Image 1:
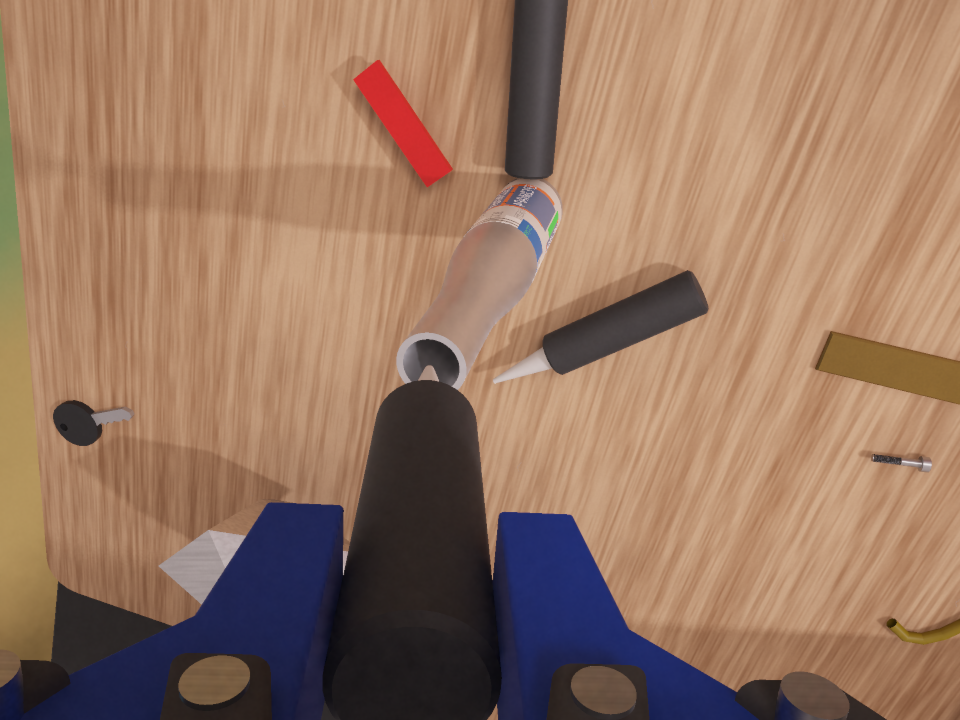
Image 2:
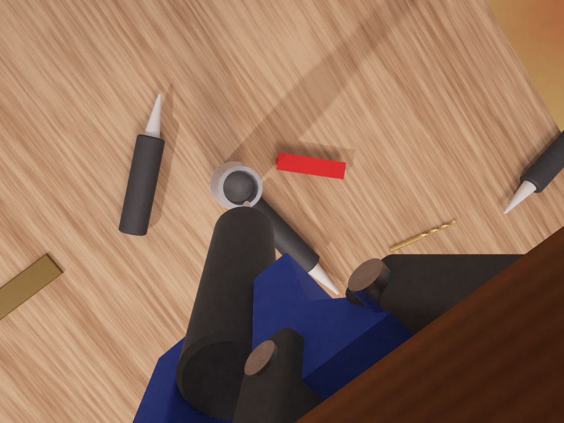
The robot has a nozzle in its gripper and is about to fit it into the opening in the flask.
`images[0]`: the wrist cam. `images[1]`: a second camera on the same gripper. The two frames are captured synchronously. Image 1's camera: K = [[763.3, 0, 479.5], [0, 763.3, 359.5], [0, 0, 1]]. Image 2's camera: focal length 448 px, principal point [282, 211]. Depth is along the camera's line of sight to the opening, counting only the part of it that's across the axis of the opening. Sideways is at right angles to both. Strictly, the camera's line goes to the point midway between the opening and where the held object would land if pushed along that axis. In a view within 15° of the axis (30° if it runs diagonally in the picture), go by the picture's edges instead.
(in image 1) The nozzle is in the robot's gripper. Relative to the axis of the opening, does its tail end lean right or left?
right

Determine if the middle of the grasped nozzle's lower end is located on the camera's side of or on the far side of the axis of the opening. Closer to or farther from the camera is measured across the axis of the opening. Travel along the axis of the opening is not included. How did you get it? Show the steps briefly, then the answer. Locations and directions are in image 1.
Tip at [429, 369], opening at [431, 365]
Gap along the axis ≈ 10.2 mm
Pushed straight in, it lands at [443, 347]
Its miss has a component of 21.6 px towards the camera
Scale that way ≈ 4.18 px/mm
Offset = 21.6 / 4.18 = 5.2 mm
=> camera's side

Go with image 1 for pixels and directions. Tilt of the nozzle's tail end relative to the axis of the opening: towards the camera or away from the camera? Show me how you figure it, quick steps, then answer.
Tip at [429, 369]
50 mm back along its center line: [422, 501]
If it were straight, that would be at [327, 531]
The difference has a component of 64.7 px towards the camera
At about 5.68 px/mm, that's 64.7 / 5.68 = 11.4 mm
Its tail end leans asin(11.4 / 50) = 13° that way, so its tip points away from the camera
=> towards
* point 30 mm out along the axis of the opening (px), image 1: [383, 441]
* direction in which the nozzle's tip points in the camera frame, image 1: [-0.04, -0.33, 0.94]
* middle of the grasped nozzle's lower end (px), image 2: [246, 203]
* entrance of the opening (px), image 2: [240, 187]
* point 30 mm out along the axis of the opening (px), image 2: [246, 189]
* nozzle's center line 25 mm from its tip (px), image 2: [244, 232]
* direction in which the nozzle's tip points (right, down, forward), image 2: [-0.04, -0.33, 0.94]
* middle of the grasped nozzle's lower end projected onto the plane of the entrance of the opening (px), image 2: [244, 202]

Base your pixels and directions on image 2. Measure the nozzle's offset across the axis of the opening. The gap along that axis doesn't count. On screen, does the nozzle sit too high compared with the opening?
No
